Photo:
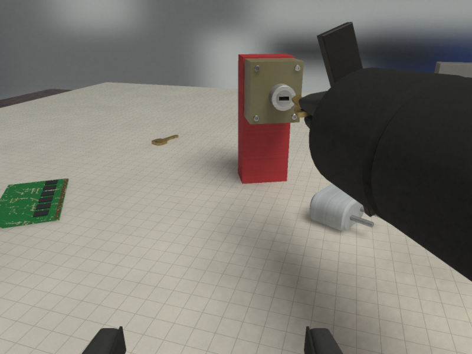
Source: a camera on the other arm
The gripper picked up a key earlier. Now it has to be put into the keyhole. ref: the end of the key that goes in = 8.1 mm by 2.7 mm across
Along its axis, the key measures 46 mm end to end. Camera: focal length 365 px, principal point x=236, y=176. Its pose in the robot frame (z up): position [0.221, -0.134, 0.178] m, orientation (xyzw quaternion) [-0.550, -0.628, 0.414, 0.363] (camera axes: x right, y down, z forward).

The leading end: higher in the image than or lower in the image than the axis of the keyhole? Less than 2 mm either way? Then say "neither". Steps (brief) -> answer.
Leading end at x=295, y=97, keyhole at x=284, y=98
Gap along the axis ≈ 32.2 mm
Pushed straight in, it lands at x=284, y=90
Its miss has a component of 8.5 px up in the image
Scale that way ≈ 1.19 px/mm
Offset = 8.5 / 1.19 = 7.1 mm
So: higher

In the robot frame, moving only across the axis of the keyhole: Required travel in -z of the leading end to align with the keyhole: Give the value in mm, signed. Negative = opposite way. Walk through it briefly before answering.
Move right ≈ -0.1 mm, along [-0.28, 0.96, 0.00]
Move down in the image ≈ 7.1 mm, along [0.00, 0.00, -1.00]
z: -0.1 × 0.0 + 7.1 × -1.0 = -7.1 mm
So: 7.1

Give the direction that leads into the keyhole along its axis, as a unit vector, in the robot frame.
[-0.96, -0.28, 0.00]

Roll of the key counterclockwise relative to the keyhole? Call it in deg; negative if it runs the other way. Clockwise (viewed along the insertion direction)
21

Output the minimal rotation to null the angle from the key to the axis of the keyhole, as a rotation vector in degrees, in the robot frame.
[0, 0, 3]
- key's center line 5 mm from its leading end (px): x=297, y=98
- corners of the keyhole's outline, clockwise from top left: x=279, y=96, x=289, y=96, x=288, y=100, x=278, y=100
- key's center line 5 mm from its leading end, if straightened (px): x=297, y=98
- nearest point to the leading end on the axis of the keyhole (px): x=295, y=106
